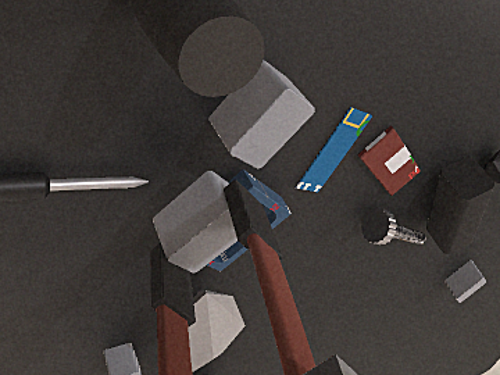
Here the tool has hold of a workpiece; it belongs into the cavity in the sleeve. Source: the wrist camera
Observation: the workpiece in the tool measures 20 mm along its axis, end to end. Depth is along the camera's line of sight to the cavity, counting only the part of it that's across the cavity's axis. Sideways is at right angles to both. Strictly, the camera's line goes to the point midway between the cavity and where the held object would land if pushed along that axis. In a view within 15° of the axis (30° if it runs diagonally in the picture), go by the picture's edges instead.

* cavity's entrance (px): (235, 233)
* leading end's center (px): (193, 203)
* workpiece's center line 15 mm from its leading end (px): (206, 232)
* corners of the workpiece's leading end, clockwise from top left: (150, 219), (209, 168), (235, 188), (179, 234)
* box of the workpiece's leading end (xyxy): [150, 168, 235, 234]
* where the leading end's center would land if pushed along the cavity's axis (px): (190, 197)
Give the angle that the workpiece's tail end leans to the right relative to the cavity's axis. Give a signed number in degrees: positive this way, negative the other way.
0
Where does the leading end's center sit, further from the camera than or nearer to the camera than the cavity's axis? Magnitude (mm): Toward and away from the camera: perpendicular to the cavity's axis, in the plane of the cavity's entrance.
34.1 mm nearer
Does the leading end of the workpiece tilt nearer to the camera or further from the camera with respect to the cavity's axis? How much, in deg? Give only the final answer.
0°
